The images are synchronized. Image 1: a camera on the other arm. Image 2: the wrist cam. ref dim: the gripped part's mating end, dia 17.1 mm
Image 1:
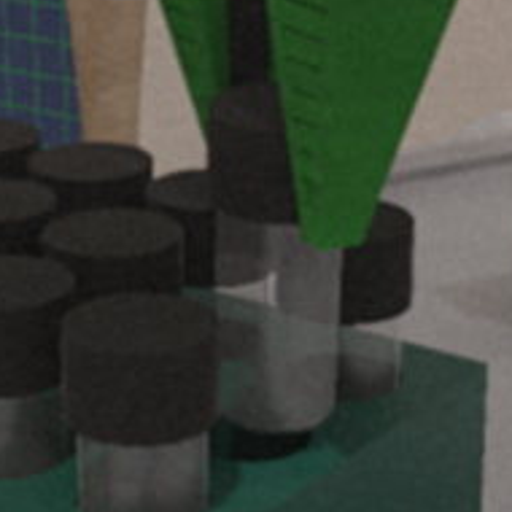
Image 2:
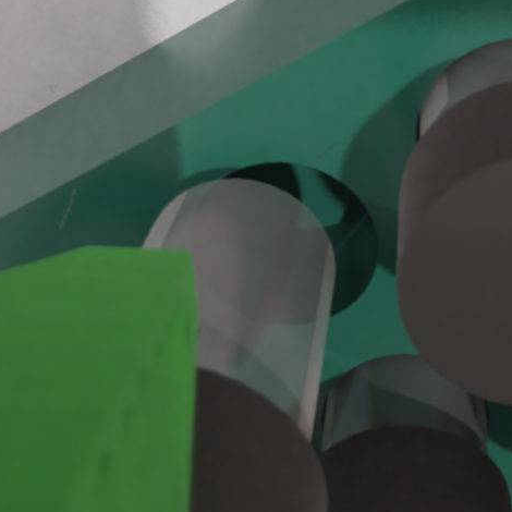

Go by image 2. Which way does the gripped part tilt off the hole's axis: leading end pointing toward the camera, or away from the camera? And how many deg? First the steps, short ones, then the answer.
If it were straight, the gripped part would be seen about 32° from end-on
It's seen about 29° from end-on
Its back end leans 32 - 29 = 3° toward the camera, so its leading end points away from the camera
=> Away, 3 degrees

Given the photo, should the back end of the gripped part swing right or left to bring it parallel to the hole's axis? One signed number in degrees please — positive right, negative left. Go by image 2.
1
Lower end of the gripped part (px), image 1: [272, 407]
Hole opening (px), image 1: [249, 434]
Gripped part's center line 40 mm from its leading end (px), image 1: [282, 144]
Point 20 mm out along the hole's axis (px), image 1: [249, 303]
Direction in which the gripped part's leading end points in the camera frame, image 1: [0.00, 0.93, 0.37]
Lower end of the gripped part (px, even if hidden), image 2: [243, 260]
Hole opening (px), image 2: [284, 247]
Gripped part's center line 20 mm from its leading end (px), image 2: [203, 383]
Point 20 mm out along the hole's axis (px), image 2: [257, 374]
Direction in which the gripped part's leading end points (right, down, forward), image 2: [0.01, -0.49, 0.87]
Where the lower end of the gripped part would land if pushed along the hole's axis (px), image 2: [248, 240]
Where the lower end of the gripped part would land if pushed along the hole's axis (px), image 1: [272, 431]
